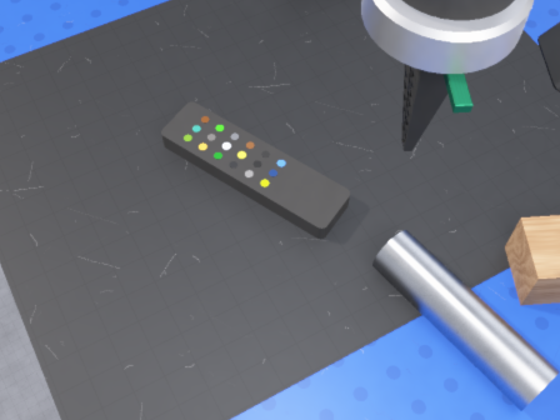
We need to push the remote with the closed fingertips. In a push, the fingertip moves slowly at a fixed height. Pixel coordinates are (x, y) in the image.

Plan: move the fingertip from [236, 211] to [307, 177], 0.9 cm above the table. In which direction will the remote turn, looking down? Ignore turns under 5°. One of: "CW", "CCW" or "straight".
CCW
